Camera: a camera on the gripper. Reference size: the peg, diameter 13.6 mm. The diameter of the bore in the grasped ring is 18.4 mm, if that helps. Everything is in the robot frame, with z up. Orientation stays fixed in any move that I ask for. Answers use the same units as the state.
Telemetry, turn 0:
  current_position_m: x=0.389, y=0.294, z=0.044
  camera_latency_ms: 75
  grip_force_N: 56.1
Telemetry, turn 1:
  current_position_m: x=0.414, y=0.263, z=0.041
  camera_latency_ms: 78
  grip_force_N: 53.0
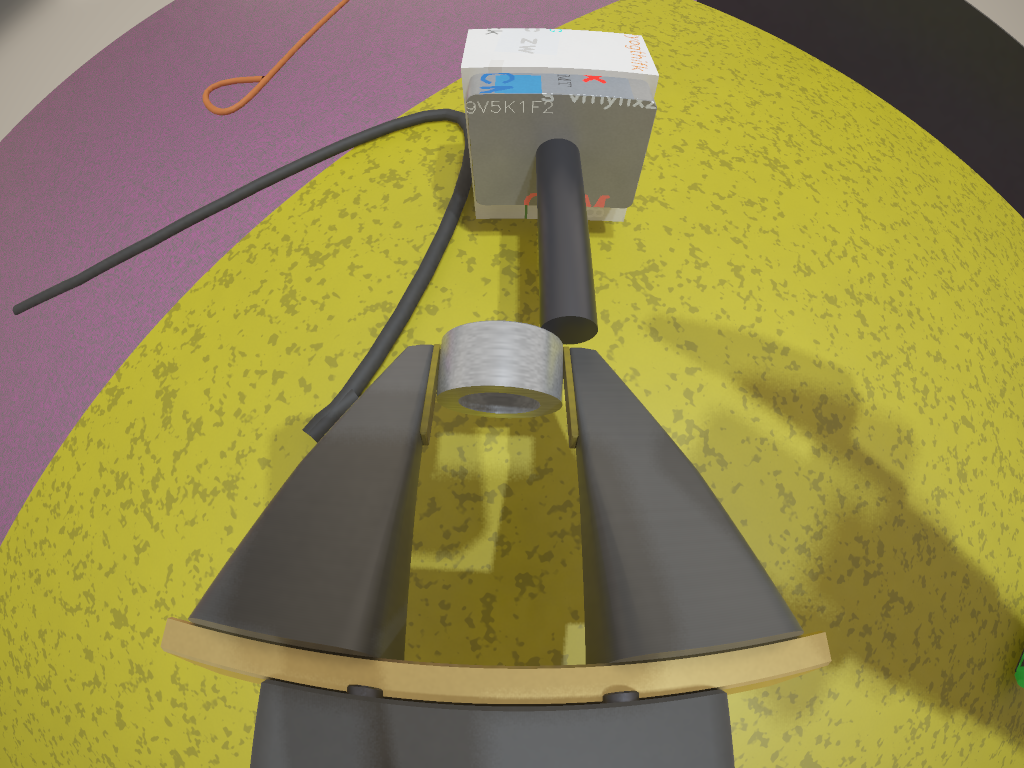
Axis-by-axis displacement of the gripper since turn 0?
x=0.025, y=-0.031, z=-0.003
